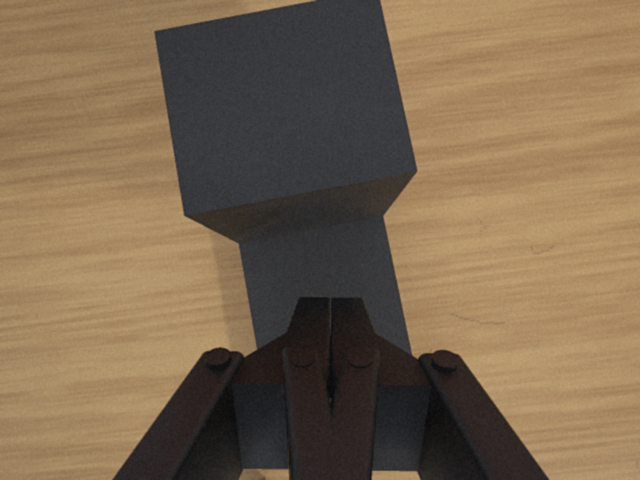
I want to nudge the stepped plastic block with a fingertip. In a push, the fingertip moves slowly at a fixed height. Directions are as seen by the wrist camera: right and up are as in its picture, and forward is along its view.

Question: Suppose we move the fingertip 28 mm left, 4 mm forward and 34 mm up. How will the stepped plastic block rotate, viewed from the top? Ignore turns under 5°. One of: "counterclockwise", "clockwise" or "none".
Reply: clockwise
